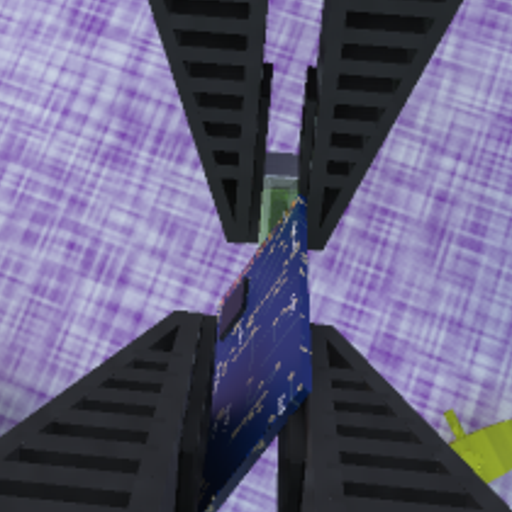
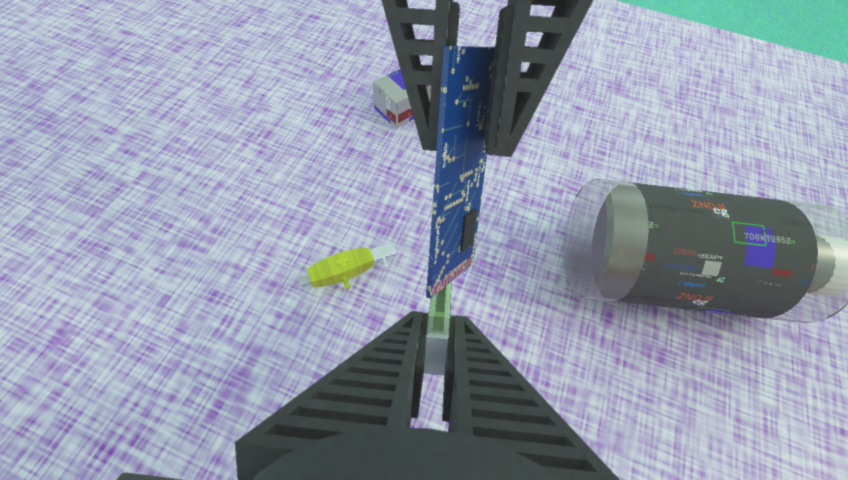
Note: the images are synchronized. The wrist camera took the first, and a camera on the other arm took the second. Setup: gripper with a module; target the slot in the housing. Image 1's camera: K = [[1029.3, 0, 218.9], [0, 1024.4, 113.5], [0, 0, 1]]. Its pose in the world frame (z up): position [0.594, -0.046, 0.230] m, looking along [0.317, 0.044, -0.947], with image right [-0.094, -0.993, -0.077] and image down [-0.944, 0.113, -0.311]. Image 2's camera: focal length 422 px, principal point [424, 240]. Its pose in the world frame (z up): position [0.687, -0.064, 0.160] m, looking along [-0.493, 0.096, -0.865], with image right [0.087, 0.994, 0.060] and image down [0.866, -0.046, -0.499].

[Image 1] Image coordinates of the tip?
[261, 251]

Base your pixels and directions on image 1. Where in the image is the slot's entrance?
[273, 267]

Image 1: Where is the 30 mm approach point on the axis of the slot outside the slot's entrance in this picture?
[270, 338]

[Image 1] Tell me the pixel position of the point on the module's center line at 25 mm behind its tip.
[256, 309]

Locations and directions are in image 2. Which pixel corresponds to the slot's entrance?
[441, 287]

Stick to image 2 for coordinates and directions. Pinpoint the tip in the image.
[451, 279]

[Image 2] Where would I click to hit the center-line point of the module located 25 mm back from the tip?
[458, 209]

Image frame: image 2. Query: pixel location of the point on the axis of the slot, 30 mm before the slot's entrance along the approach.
[449, 207]

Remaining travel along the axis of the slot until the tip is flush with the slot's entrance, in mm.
7 mm

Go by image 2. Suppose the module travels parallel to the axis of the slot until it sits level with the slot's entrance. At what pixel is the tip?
[449, 298]

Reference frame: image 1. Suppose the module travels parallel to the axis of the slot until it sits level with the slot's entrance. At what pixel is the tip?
[262, 236]

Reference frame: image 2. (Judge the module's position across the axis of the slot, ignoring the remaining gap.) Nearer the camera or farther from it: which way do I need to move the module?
Farther from it.

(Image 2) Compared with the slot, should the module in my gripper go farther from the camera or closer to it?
It should go farther from the camera.

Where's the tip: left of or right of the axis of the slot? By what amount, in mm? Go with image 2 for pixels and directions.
3 mm right

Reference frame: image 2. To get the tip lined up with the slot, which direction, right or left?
Left

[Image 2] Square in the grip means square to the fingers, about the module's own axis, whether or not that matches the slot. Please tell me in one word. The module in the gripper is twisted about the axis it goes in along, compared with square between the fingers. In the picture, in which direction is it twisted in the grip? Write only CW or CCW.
CW

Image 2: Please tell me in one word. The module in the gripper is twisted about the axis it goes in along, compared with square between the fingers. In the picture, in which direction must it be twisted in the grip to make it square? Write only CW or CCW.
CCW

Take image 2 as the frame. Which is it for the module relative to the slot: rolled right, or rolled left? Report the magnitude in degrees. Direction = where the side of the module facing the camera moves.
29.1° left

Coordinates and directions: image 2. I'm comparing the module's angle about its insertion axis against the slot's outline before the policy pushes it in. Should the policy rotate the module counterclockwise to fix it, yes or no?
Yes.
